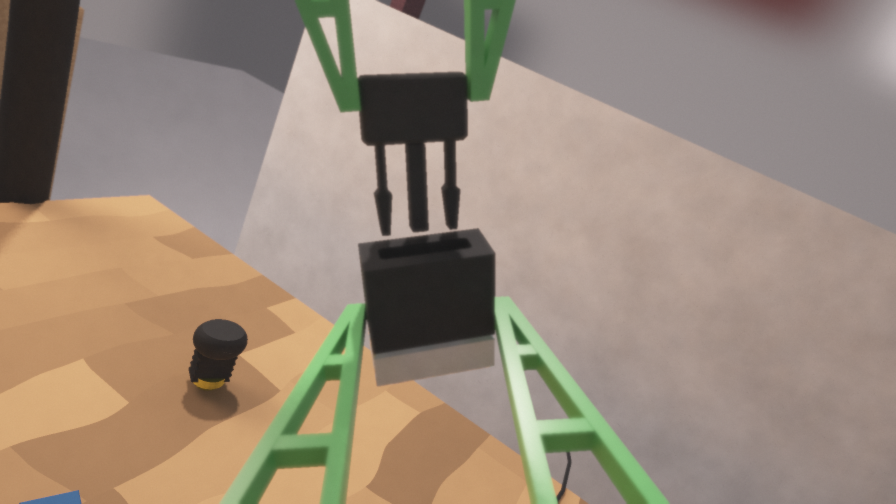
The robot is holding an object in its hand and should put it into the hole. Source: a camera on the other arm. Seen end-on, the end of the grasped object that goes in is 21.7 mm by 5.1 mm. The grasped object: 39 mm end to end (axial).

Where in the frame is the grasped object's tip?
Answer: [419, 229]
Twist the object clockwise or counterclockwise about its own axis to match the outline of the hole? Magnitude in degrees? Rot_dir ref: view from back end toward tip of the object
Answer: 0°
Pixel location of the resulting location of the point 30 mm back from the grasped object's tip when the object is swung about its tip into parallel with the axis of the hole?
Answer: [411, 113]
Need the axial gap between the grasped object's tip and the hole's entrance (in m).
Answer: 0.0008 m
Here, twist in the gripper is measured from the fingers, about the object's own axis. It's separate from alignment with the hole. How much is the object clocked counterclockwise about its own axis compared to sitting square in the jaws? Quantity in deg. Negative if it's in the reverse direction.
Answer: 0
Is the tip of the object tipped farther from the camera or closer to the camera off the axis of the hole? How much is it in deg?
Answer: closer, 7°
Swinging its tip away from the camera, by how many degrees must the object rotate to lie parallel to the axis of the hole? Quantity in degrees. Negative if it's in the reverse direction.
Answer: 7
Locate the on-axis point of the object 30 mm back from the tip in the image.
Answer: [413, 110]
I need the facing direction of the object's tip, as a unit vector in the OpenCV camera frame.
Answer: [0.03, 0.94, 0.35]
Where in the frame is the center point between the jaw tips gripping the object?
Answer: [415, 104]
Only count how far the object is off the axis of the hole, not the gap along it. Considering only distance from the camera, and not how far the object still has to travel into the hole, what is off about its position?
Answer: It is too far from the camera
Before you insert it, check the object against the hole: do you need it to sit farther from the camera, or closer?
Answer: Closer
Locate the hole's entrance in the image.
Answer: [424, 248]
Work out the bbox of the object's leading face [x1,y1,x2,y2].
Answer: [380, 223, 457, 236]
